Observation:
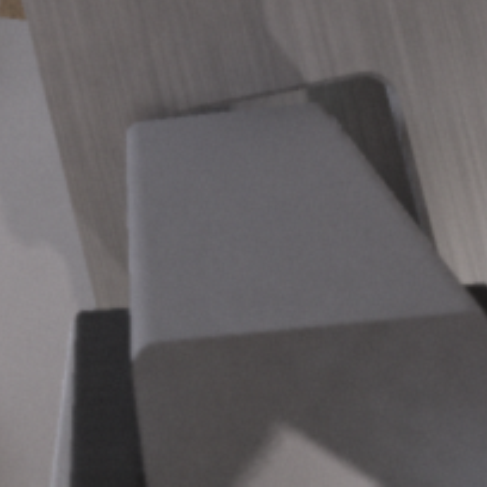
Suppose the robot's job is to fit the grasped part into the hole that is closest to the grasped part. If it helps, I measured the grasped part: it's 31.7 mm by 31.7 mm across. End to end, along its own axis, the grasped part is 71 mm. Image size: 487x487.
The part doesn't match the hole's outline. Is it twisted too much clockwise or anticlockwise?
clockwise

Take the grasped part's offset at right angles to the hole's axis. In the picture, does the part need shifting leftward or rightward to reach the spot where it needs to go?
It needs shifting rightward.

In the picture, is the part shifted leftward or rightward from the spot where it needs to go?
It's shifted leftward.

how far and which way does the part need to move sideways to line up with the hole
9.8 mm right

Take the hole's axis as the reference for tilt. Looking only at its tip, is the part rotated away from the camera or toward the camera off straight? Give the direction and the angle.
Toward the camera, 3°

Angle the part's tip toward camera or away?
away

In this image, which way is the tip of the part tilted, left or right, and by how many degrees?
Left, 7 degrees

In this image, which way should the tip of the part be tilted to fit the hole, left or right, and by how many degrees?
Right, 7 degrees

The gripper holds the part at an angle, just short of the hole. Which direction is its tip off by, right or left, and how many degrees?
Left, 7 degrees

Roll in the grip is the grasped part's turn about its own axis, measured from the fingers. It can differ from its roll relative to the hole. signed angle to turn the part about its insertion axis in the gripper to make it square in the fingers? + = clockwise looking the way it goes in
+2°
